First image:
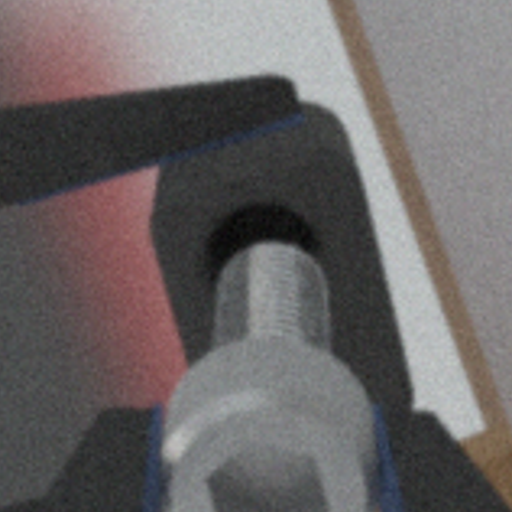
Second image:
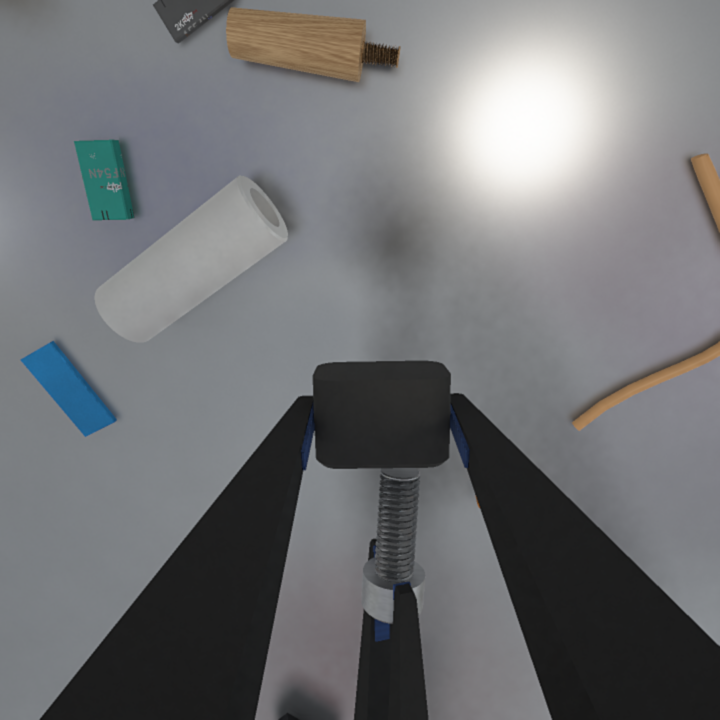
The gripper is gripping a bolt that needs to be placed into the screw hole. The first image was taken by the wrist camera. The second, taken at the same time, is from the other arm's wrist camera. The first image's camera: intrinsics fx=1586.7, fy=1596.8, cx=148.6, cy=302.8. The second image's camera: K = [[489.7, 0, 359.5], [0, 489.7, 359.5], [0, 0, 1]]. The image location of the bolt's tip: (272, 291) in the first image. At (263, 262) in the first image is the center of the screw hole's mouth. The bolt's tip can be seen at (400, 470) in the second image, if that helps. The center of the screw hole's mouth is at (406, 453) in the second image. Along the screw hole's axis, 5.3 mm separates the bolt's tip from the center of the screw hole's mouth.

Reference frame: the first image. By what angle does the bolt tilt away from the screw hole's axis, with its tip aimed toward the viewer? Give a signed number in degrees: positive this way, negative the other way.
4
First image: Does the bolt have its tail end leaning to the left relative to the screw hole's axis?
yes
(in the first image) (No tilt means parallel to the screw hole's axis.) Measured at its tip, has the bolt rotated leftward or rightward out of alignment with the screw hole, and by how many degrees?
Rightward, 2°
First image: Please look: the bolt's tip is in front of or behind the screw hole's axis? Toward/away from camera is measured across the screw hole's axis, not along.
behind
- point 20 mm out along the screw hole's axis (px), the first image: (267, 324)
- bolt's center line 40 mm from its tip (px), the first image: (268, 480)
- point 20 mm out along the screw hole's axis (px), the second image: (406, 518)
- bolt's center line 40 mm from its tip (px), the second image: (392, 597)
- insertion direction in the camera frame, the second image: [-0.02, -0.98, -0.19]
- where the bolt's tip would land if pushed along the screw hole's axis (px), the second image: (400, 453)
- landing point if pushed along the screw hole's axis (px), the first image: (270, 276)
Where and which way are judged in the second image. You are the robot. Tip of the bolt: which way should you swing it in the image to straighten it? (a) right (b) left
b
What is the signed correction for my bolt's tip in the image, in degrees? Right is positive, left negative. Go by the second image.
-4°
